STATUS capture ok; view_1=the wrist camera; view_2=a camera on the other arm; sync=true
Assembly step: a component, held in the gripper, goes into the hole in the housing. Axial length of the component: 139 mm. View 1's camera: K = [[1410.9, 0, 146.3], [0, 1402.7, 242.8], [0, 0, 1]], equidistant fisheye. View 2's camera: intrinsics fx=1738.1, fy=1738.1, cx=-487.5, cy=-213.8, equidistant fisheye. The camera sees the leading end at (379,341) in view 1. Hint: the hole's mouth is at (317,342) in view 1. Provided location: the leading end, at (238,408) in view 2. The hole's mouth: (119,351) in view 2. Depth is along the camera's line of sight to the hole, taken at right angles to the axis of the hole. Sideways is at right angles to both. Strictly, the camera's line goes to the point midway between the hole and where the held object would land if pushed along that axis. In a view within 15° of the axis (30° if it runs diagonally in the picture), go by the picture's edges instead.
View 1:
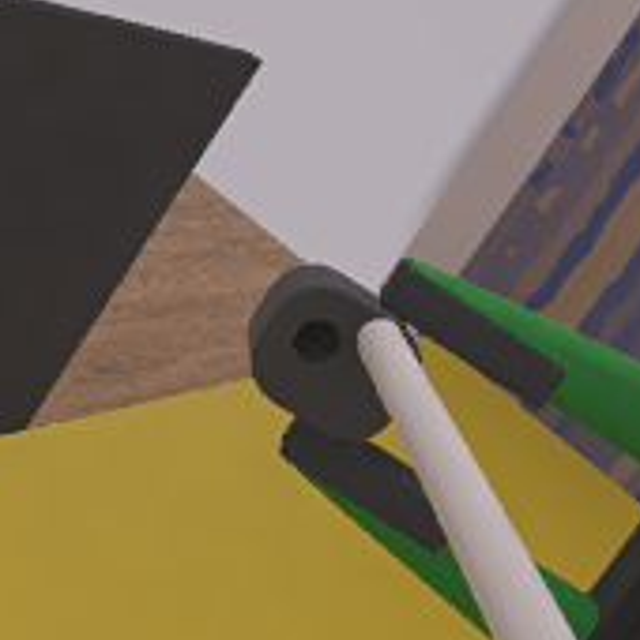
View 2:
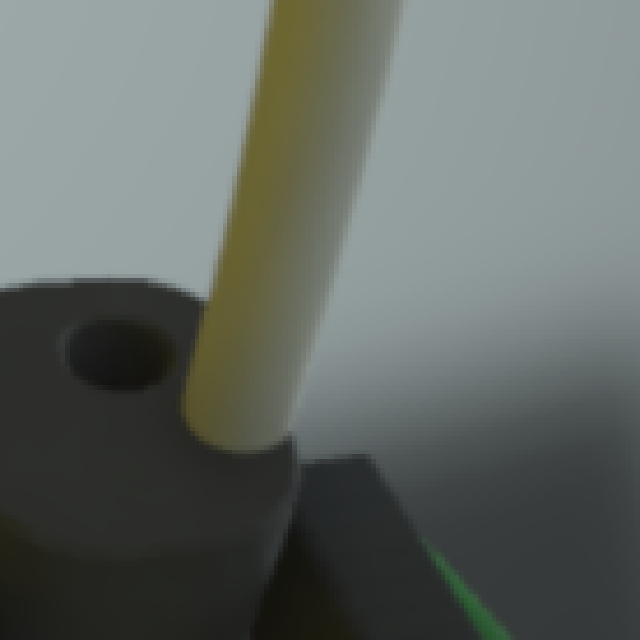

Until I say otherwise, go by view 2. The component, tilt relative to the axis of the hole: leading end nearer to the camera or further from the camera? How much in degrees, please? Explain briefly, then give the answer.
If it were straight, the component would be seen about 50° from end-on
It's seen about 44° from end-on
Its back end leans 50 - 44 = 6° nearer to the camera, so its leading end points further from the camera
Final answer: further, 6 degrees
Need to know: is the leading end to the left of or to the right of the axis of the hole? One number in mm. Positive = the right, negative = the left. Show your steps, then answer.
Leading end at (238,408), hole at (119,351)
Gap along the axis ≈ 1.3 mm
Pushed straight in, it lands at (234,423)
Its miss has a component of 129.6 px to the right
Scale that way ≈ 15.04 px/mm
Offset = 129.6 / 15.04 = 8.6 mm
Final answer: 8.6
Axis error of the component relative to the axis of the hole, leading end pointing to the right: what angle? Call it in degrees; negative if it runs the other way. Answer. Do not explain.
0
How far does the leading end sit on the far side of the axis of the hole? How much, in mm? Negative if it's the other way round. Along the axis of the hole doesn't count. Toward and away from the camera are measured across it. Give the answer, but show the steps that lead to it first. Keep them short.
View 2: leading end at (238,408), hole at (119,351)
View 1: leading end at (379,341), hole at (317,342)
Let g be the gap along the axis, d the offset away from view 2's camera, and s the offset to the right in view 2
s ≈ 8.6 mm
In view 2 it looks -2.2 mm out along the axis: 0.77 g + 0.63 d - 0.03 s = -2.2
In view 1 it looks 2.9 mm out along the axis: 0.26 g - 0.94 d - 0.21 s = 2.9
Solving: g = 1.3 mm, d = -4.7 mm
Final answer: -4.7
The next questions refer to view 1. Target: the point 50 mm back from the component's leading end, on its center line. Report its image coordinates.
(447,470)
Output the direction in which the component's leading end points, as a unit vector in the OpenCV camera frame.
[-0.02, -0.26, 0.96]
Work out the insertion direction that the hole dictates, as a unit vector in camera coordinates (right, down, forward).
[0.04, -0.17, 0.98]
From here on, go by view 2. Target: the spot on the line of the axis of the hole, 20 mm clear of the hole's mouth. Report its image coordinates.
(170,97)
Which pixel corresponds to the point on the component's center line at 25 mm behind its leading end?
(318,97)
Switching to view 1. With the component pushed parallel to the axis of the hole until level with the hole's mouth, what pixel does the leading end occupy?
(378,339)
